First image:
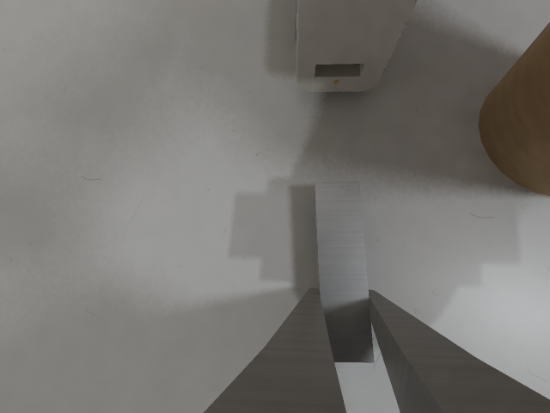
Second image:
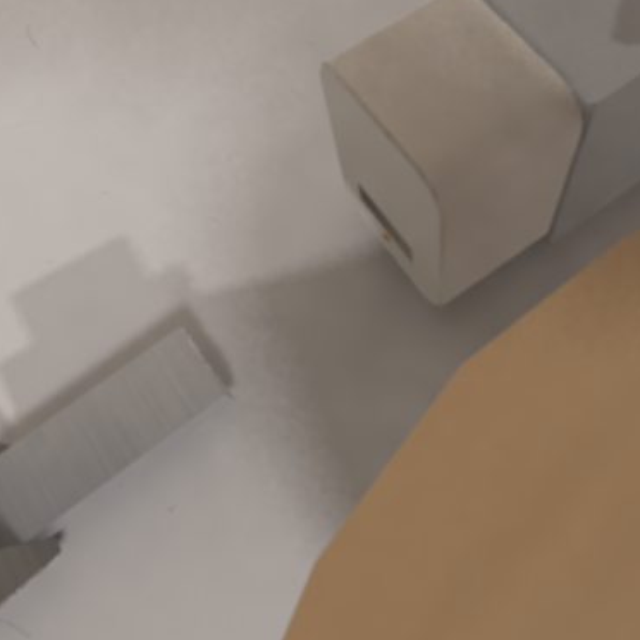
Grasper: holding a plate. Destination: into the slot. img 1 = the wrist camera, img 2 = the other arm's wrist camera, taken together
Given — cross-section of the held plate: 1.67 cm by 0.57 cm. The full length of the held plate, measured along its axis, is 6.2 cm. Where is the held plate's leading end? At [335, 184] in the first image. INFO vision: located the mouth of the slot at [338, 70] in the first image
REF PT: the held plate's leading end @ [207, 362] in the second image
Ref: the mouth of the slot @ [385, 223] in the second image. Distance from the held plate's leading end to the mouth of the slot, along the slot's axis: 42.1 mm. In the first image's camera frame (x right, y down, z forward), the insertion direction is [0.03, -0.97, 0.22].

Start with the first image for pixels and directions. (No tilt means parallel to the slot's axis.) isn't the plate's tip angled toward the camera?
yes
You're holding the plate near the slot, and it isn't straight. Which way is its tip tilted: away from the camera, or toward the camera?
toward
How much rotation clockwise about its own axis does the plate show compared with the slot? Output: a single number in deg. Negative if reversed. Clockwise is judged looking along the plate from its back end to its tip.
0
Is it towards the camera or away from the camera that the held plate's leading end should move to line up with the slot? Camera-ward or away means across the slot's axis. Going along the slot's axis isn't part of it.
towards
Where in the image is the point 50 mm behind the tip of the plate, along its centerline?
[344, 321]
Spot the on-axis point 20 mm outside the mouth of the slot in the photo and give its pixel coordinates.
[339, 117]
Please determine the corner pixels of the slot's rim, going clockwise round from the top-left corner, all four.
[315, 64], [364, 63], [360, 76], [314, 77]
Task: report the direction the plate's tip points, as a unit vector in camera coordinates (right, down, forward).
[-0.02, -0.98, 0.20]
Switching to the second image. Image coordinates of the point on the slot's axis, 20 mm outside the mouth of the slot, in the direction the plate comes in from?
[296, 280]
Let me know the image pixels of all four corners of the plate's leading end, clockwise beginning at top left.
[180, 326], [190, 334], [235, 399], [226, 393]
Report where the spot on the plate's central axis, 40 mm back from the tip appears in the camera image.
[21, 498]
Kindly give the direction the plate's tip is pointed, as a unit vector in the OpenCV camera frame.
[0.79, -0.58, 0.21]
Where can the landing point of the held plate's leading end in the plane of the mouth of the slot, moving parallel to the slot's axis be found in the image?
[387, 244]
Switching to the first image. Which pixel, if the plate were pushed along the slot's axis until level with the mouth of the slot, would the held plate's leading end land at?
[333, 88]
